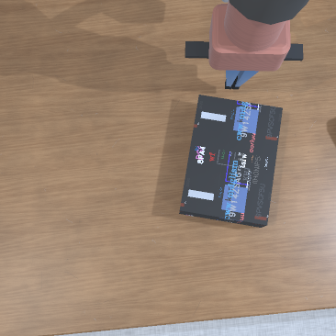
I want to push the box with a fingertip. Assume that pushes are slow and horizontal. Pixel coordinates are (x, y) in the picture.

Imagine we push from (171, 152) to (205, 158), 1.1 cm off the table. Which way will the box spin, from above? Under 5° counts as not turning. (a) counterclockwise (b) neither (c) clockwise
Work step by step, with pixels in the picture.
In the picture, it goes mostly right.
The center of mass is at (230, 161).
The push's line passes through the center of mass.
Pushing right, through the center of mass, slides it with almost no turn.
Answer: b
